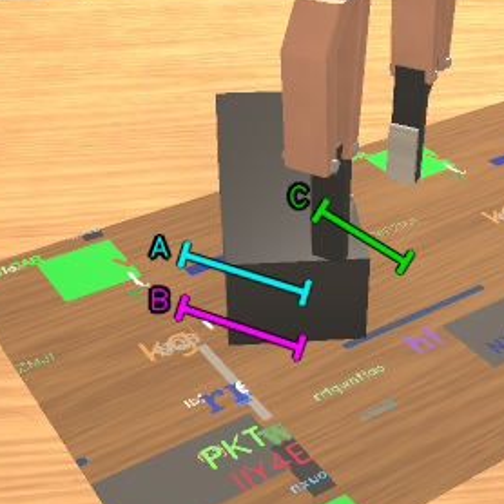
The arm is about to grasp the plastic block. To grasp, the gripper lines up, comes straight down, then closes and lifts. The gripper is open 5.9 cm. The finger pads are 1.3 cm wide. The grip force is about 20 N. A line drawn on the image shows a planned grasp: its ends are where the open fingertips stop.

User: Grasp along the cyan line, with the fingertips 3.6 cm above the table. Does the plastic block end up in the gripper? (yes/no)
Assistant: no
